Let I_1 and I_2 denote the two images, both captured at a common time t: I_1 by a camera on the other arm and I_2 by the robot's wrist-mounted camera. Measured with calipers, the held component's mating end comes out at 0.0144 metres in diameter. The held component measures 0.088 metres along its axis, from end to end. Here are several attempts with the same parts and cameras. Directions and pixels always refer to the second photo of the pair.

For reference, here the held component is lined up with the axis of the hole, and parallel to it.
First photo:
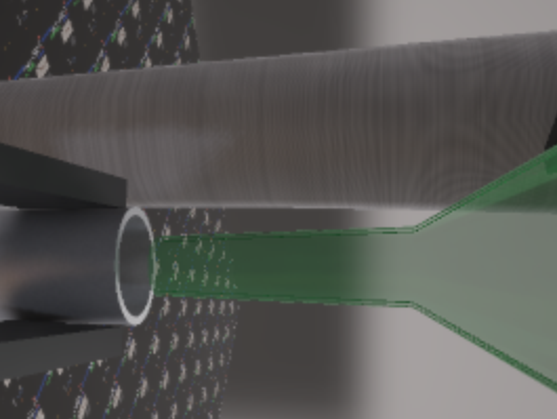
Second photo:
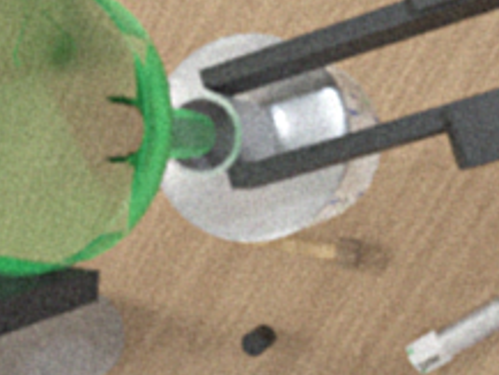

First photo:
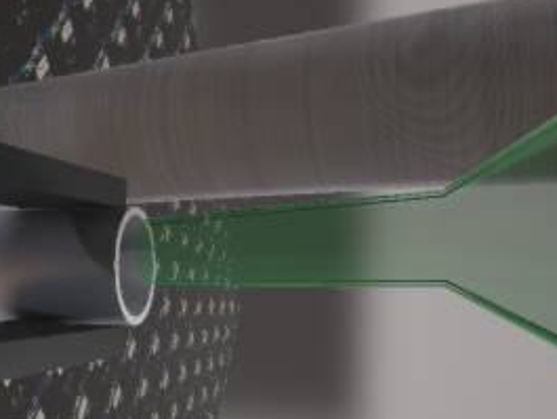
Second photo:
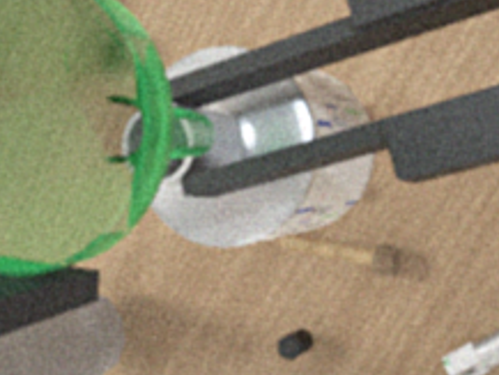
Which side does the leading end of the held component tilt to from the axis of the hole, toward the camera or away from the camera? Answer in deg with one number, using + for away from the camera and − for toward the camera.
6

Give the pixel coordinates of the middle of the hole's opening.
(157, 144)

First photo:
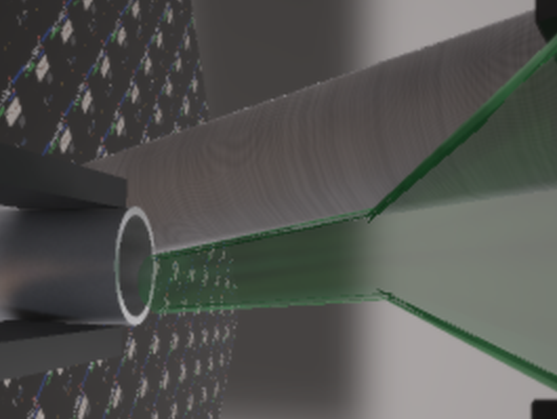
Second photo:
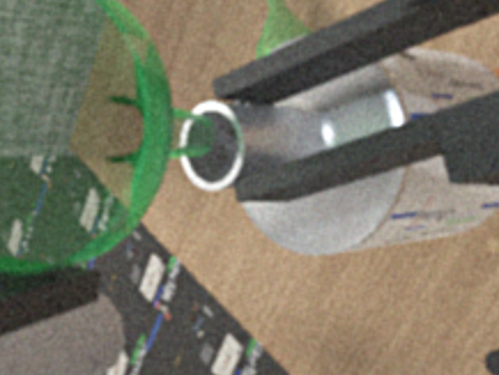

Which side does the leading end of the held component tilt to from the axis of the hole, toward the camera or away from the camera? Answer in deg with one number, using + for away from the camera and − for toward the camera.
25

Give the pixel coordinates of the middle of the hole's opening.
(210, 146)

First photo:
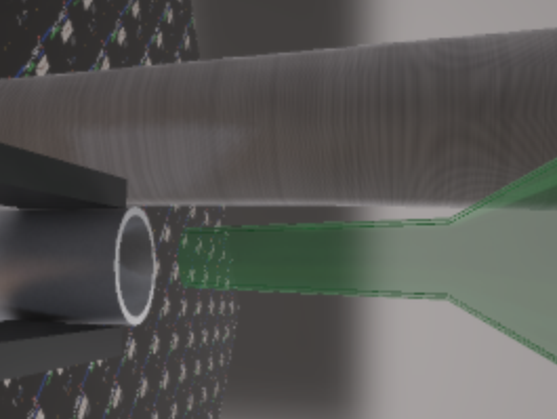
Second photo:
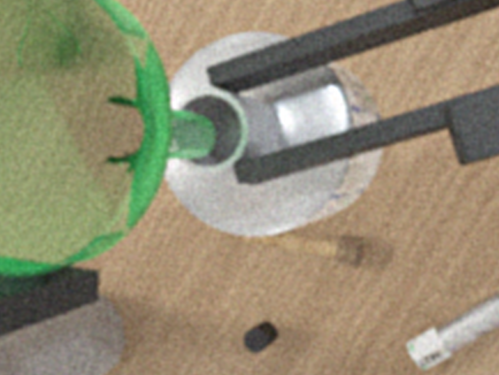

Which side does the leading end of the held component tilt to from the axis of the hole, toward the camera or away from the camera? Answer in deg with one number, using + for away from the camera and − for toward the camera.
0

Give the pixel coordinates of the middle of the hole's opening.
(207, 130)

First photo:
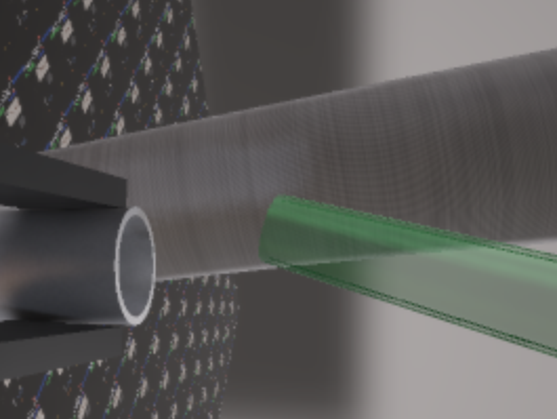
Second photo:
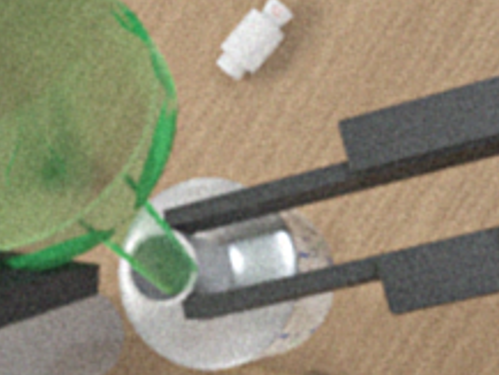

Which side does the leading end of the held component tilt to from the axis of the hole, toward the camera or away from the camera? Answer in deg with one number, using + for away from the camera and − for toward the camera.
1

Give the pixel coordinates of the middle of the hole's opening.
(160, 268)

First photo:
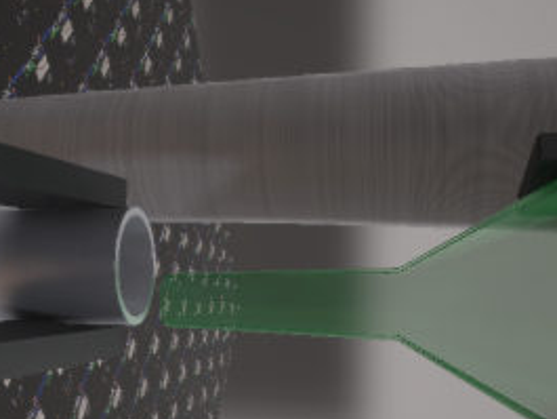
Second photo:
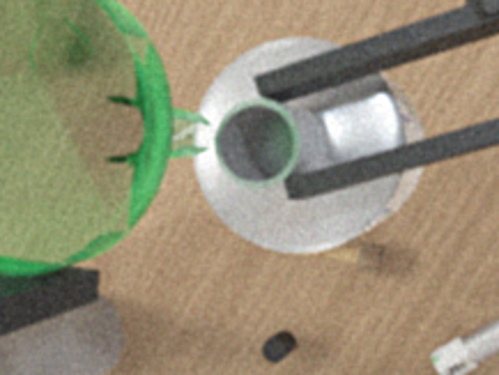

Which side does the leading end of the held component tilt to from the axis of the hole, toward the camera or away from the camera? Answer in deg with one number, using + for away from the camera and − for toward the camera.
0

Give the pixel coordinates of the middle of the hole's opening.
(255, 143)
